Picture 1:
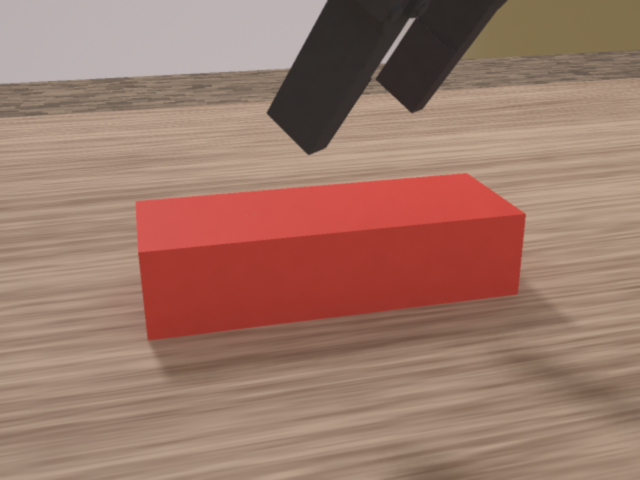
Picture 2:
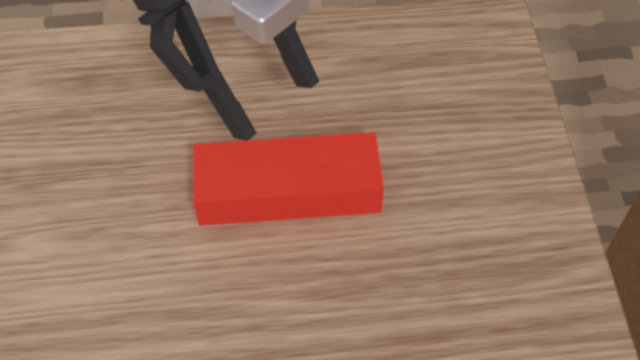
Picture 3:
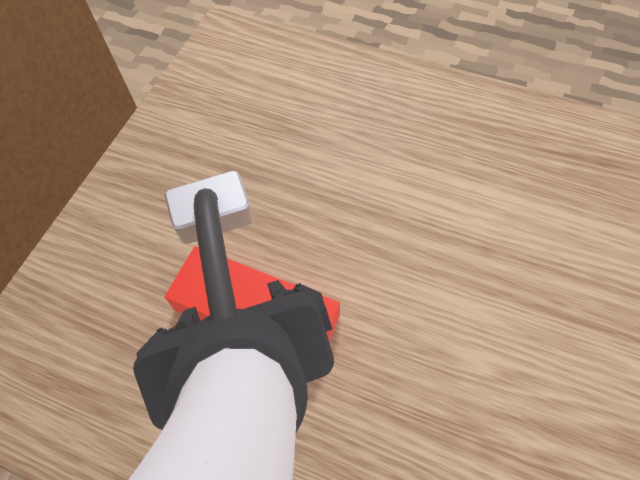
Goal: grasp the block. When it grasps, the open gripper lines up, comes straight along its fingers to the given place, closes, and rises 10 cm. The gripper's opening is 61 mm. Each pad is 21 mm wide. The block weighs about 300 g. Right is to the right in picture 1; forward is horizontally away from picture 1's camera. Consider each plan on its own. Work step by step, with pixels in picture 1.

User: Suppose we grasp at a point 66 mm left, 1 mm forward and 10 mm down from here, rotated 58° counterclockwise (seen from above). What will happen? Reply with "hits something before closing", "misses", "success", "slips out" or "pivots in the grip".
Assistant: Open fingertips: (159, 121) and (198, 159)
Their height above the table: 72 mm
Way in: clear.
Between the pads: nothing. They close 36 mm short of it.
Answer: misses

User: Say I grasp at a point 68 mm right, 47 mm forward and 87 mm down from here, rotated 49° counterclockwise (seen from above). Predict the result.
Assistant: Open fingertips: (464, 246) and (523, 298)
Their height above the table: -4 mm
Way in: a finger hits the table at (483, 228).
Answer: A finger hits the table on the way in.

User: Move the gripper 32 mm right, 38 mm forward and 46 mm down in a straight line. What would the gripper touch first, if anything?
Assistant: Path of the gripper's tip: (352, 110) to (421, 194)
Height above the table: 83 mm to 36 mm
After 59 mm, a finger hits the block at (469, 178).
Answer: The block
